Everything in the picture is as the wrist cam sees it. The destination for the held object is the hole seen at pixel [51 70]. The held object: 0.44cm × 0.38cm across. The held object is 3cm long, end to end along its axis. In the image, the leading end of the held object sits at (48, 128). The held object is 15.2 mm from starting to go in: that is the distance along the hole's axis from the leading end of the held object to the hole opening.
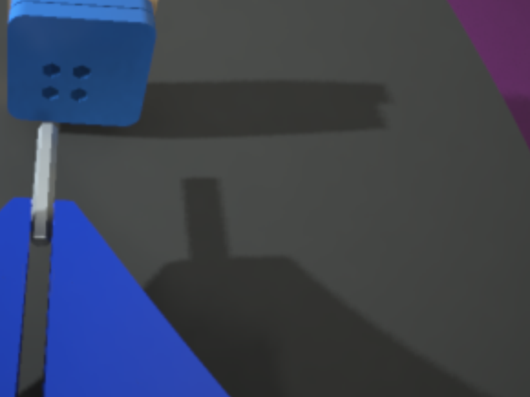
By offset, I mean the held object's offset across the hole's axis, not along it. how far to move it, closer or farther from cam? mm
closer, 3.8 mm
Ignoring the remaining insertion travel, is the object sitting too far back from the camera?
Yes.
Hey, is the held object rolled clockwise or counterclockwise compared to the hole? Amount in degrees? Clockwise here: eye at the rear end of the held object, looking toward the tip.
Unclear from this view: probably between 38 degrees clockwise and 6 degrees clockwise. A closer look or another angle would help.
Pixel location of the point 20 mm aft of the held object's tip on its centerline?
(43, 199)
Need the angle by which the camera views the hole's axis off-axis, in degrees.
44
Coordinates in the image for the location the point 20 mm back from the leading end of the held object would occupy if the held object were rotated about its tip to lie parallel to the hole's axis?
(43, 199)
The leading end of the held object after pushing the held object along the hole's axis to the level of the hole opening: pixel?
(51, 81)
